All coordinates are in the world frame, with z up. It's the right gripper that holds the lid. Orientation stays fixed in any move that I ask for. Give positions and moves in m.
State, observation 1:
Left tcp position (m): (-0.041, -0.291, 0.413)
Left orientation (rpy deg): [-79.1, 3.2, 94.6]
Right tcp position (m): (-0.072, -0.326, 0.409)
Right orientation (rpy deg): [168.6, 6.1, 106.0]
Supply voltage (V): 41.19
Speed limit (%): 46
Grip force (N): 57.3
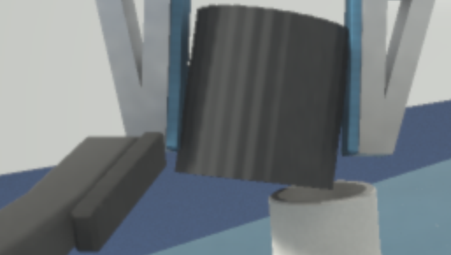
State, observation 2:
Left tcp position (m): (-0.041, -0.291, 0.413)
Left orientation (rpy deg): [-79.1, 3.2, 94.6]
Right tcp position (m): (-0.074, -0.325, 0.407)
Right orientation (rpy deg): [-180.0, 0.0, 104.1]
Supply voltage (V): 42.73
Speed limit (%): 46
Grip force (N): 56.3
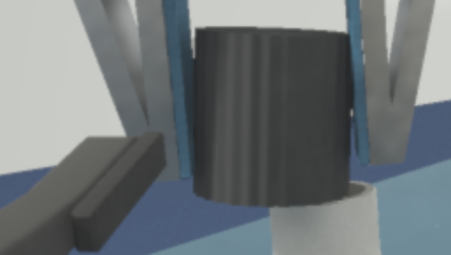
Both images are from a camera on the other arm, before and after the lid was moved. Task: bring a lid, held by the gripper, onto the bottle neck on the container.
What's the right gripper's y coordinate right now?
-0.325
